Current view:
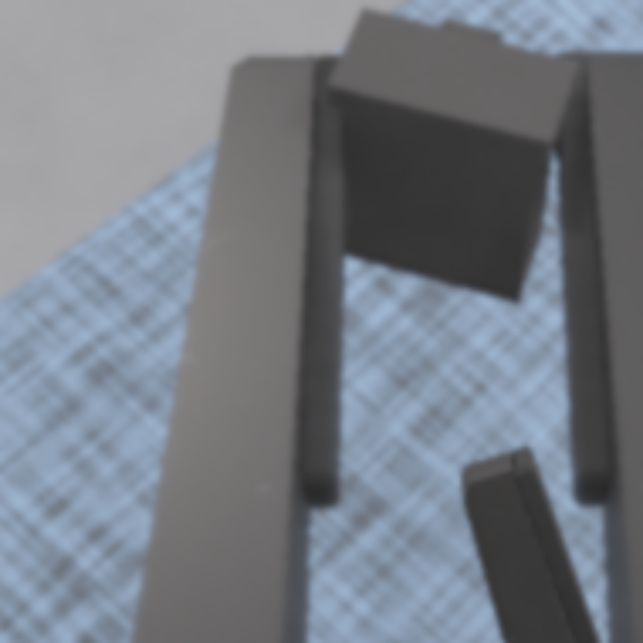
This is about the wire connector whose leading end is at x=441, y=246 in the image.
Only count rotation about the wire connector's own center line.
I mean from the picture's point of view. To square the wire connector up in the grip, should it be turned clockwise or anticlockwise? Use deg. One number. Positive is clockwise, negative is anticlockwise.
-17
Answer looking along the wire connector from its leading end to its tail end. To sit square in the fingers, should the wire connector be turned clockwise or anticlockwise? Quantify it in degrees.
clockwise, 17°
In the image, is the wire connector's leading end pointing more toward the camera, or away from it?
away
